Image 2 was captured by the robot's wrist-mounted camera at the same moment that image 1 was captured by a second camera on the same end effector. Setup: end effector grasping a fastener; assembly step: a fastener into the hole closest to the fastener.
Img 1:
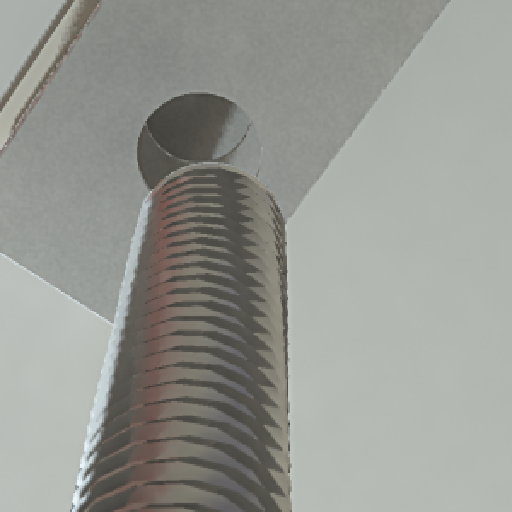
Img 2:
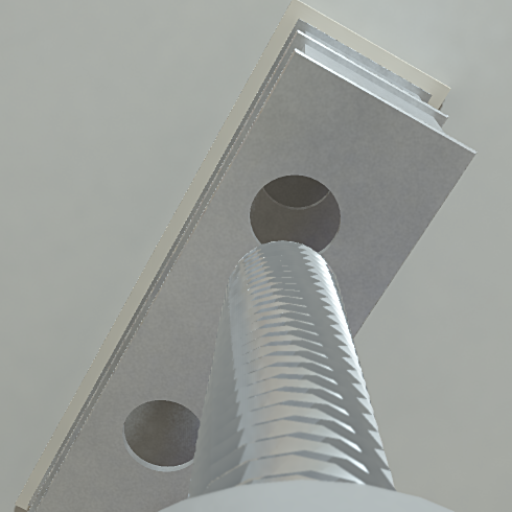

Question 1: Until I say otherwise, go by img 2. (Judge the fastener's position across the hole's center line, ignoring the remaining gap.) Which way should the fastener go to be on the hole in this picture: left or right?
right

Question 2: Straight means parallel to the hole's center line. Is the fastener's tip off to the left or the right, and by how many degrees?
The left, 2°

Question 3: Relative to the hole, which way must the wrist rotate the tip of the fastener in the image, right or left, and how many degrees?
Right, 2 degrees

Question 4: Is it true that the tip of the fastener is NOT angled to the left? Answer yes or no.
no

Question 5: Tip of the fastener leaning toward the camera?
No

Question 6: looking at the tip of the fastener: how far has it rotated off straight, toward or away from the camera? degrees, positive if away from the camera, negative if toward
+8°
